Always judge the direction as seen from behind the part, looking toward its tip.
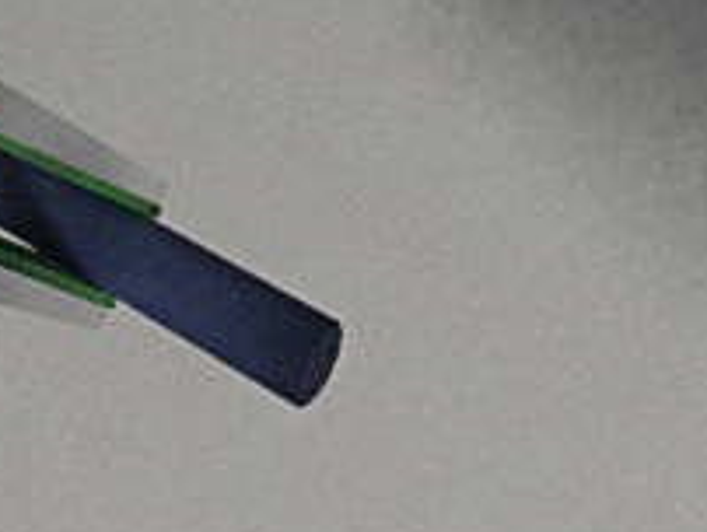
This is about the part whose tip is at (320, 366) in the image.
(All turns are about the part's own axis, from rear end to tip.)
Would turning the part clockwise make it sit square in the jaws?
no
